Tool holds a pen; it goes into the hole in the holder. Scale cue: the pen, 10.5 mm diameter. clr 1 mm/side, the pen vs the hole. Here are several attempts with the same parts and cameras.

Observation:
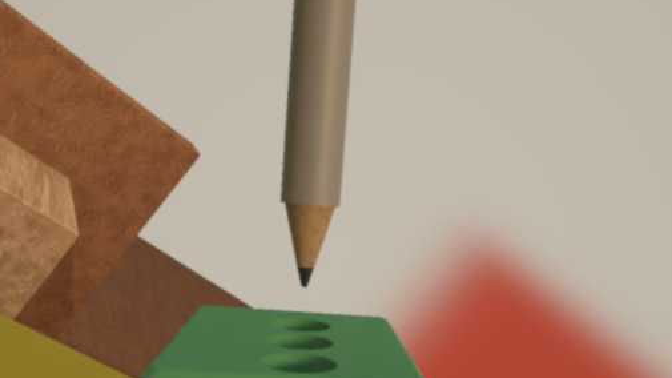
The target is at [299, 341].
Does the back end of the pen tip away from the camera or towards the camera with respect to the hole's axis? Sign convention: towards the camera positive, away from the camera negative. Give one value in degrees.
0.0
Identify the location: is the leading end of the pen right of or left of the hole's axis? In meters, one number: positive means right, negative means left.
+0.0002
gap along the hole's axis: 0.0100 m

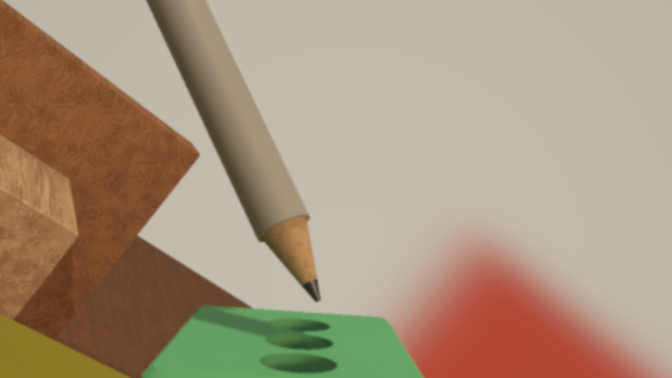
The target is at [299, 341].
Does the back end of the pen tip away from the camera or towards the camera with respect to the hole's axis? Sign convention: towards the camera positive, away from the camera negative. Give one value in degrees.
-19.2
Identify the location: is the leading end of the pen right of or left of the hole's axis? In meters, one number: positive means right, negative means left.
+0.0029
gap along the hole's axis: 0.0076 m

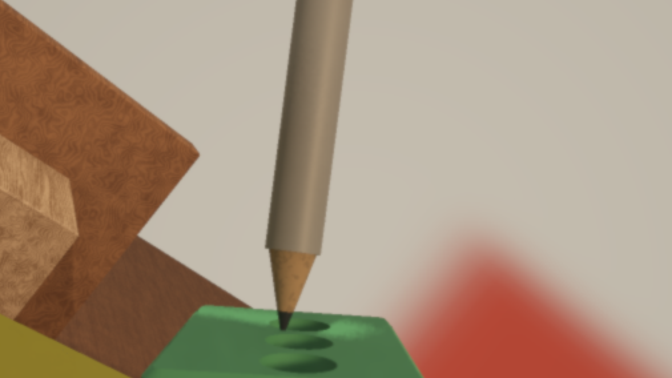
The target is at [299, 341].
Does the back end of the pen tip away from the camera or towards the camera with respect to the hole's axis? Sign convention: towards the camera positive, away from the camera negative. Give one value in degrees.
-6.8
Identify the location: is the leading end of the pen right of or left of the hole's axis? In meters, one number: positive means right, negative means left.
-0.0032
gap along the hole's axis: 0.0009 m

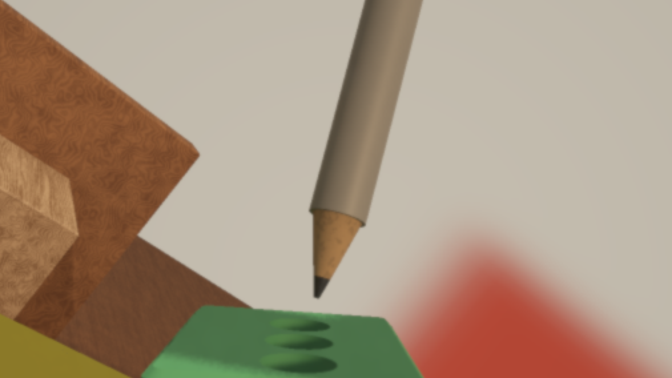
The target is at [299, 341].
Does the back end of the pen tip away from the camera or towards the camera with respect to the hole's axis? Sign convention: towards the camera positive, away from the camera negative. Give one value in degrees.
-14.5
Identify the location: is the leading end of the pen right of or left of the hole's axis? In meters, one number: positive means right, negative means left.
+0.0025
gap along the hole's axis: 0.0086 m

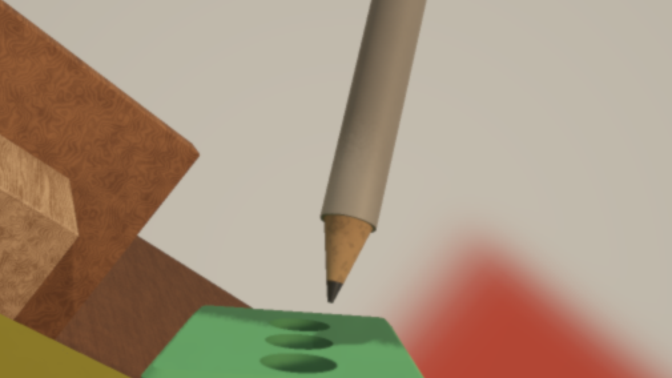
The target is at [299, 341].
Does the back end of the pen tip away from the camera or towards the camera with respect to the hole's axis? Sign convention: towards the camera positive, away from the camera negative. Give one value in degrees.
-18.6
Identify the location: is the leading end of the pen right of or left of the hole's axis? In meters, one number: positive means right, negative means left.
+0.0050
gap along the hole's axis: 0.0079 m

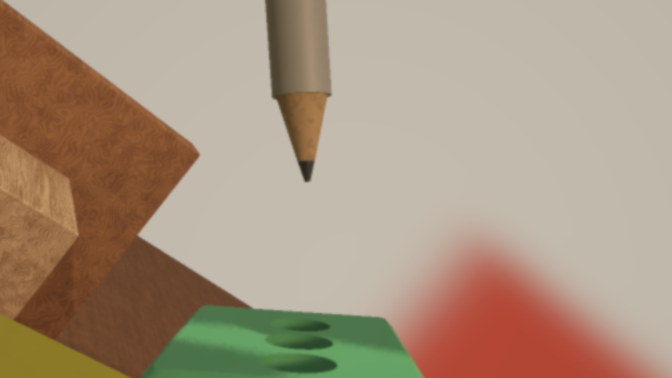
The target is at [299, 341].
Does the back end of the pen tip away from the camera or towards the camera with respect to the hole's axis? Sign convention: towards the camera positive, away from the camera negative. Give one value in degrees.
-0.7
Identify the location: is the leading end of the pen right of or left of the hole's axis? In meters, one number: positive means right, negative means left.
-0.0006
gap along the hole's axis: 0.0287 m

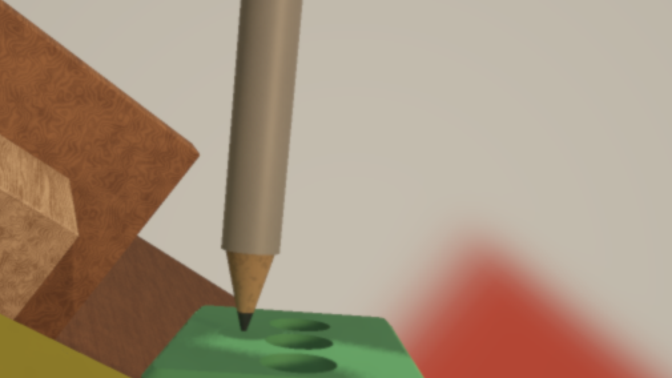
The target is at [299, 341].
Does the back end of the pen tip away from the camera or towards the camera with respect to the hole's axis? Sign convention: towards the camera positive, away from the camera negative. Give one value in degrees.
+0.6
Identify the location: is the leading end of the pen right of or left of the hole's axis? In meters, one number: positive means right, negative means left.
-0.0102
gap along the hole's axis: 0.0008 m

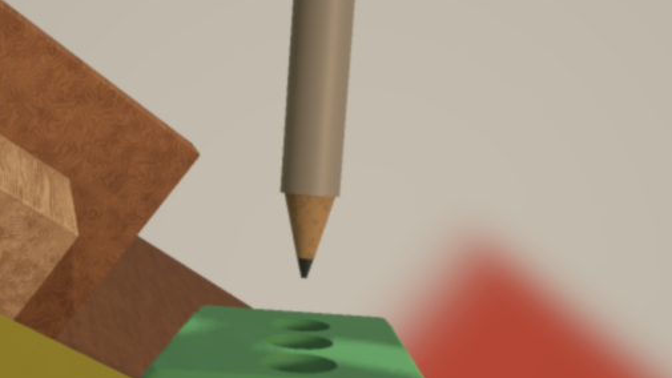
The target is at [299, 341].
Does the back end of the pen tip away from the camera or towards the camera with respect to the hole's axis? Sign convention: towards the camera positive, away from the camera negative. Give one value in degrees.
0.0
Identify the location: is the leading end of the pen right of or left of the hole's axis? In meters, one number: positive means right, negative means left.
0.0000
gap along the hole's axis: 0.0116 m
